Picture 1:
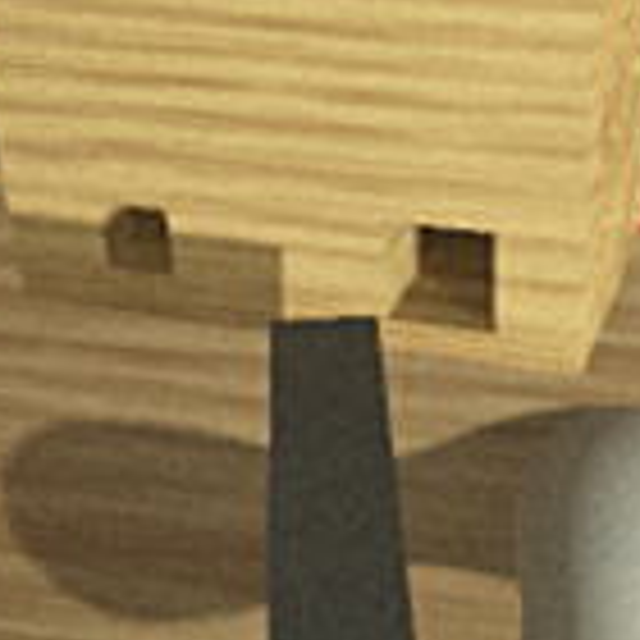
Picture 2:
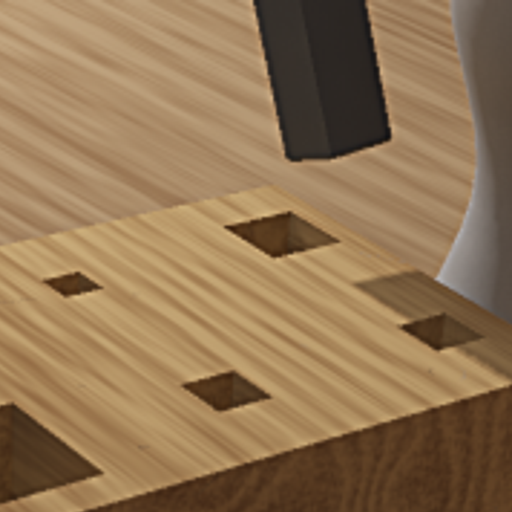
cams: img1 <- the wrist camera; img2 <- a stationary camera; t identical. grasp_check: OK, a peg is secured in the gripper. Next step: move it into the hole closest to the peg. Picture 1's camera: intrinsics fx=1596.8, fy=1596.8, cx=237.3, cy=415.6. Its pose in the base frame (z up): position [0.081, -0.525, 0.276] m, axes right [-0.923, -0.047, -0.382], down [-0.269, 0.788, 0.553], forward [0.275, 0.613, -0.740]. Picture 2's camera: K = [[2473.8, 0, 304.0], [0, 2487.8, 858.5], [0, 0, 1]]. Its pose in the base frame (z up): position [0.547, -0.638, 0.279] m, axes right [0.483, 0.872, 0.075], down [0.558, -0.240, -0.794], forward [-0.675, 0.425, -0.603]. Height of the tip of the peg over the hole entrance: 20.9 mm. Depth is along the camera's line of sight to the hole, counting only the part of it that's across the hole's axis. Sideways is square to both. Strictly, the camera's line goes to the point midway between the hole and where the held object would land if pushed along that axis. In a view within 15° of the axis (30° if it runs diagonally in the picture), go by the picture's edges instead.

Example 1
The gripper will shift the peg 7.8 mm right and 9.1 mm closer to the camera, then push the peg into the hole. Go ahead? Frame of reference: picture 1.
Not yet. Swing the peg's tail end 17° left and 14° farther from the camera, pivoting on its leading end. Then make that move, and push it straight in.
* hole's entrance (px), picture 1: (439, 276)
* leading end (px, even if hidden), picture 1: (326, 361)
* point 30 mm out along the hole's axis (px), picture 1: (377, 381)
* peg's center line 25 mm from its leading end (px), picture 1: (330, 451)
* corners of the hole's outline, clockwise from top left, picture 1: (382, 219), (496, 232), (496, 333), (386, 318)
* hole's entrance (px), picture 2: (282, 234)
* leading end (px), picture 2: (339, 152)
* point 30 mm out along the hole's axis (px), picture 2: (292, 92)
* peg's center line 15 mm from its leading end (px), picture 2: (324, 75)
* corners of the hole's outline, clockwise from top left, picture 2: (222, 226), (290, 211), (341, 242), (273, 258)
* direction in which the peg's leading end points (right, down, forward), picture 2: [0.21, 0.90, 0.37]
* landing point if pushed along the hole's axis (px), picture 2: (331, 250)
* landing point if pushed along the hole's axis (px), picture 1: (371, 291)
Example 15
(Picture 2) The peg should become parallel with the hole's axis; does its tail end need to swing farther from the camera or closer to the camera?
closer
